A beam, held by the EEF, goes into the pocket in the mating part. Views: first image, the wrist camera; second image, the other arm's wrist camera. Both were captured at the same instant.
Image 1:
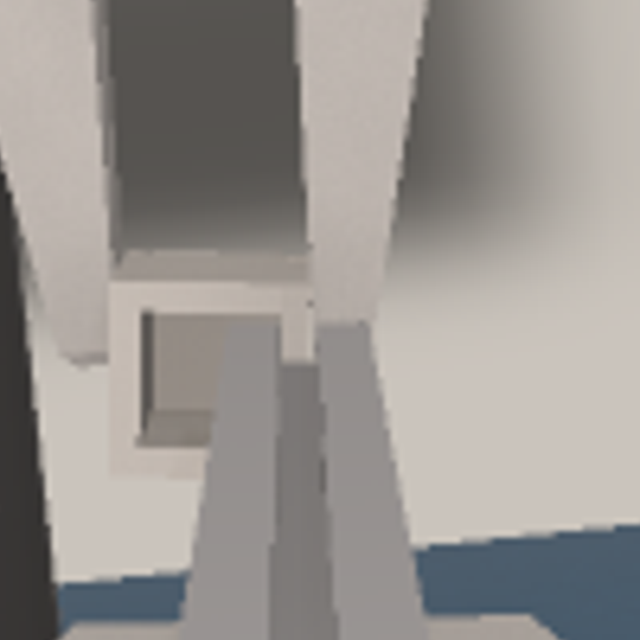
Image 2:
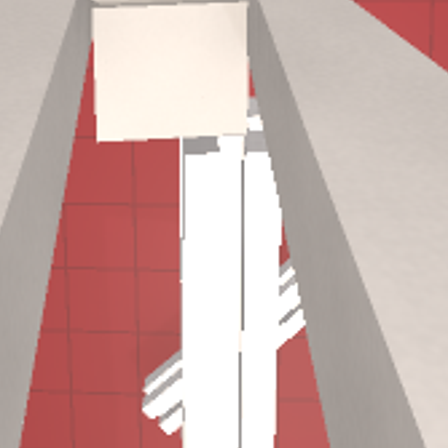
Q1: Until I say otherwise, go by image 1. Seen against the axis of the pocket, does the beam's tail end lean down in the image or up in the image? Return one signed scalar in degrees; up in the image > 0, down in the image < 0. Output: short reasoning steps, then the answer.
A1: Tip at (299, 390)
50 mm back along its center line: (302, 541)
If it were straight, that would be at (302, 519)
The difference has a component of 22.7 px down in the image
At about 11.86 px/mm, that's 22.7 / 11.86 = 1.9 mm
Its tail end leans asin(1.9 / 50) = 2° that way, so its tip points up in the image
Final answer: -2

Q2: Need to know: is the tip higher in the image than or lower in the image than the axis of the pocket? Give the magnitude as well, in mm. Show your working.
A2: Tip at (299, 390), pocket at (209, 381)
Gap along the axis ≈ 5.0 mm
Pushed straight in, it lands at (299, 381)
Its miss has a component of 0.1 px up in the image
Scale that way ≈ 8.88 px/mm
Offset = 0.1 / 8.88 = 0.0 mm
Final answer: 0.0 mm

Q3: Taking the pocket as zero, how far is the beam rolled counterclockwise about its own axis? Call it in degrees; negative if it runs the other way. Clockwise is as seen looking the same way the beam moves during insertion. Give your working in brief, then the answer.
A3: Across its tip, its midline runs from (229, 392) to (369, 389)
Matched to the pocket, that would run from (229, 389) to (369, 392)
So it's rolled about 2° counterclockwise
Final answer: +2

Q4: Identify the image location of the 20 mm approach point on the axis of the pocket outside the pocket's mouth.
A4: (200, 422)

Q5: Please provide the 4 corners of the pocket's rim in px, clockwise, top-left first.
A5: (140, 311), (280, 314), (277, 450), (139, 447)

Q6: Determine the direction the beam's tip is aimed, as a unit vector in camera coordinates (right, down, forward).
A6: [-0.01, -0.21, 0.98]

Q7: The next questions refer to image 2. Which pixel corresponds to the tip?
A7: (227, 124)

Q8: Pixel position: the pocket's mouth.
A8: (166, 98)

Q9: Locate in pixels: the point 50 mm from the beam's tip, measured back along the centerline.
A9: (225, 370)

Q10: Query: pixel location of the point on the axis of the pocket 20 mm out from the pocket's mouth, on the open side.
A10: (167, 207)

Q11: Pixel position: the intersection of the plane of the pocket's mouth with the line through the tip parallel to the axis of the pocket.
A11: (227, 96)
